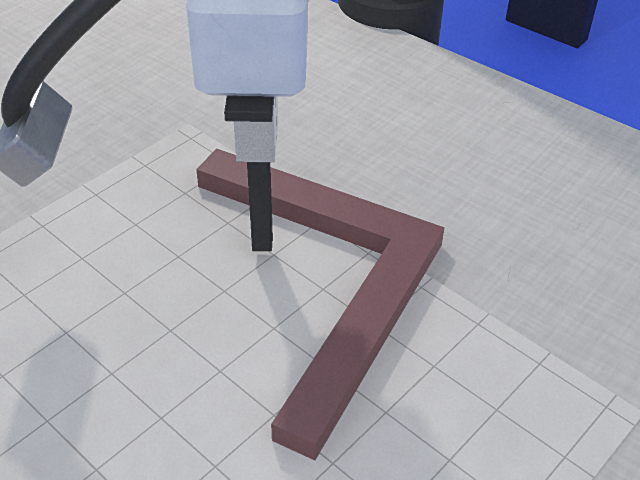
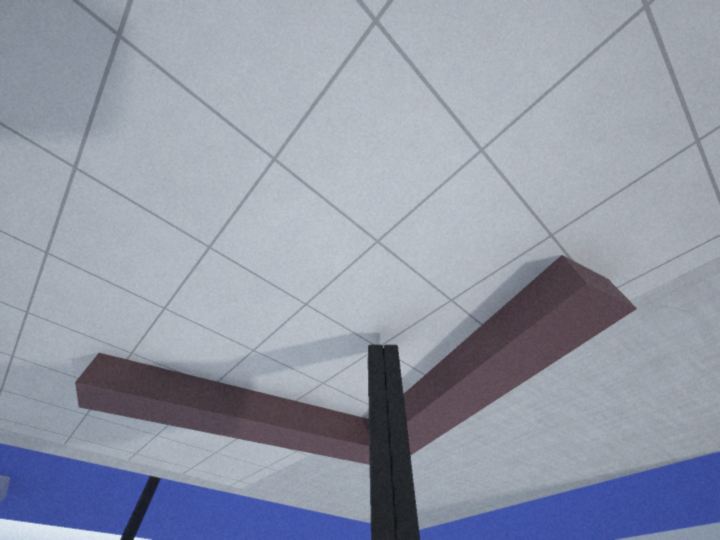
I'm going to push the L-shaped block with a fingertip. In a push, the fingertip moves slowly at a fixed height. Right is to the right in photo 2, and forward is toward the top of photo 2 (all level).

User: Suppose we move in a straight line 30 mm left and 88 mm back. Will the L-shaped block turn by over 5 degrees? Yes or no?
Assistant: No

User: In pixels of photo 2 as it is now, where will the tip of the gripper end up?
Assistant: [325, 441]

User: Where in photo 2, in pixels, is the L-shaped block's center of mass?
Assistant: [348, 403]

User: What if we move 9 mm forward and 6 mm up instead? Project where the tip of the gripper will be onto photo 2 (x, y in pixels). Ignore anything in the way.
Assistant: [384, 352]

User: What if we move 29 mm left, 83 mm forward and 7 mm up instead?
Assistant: [275, 157]
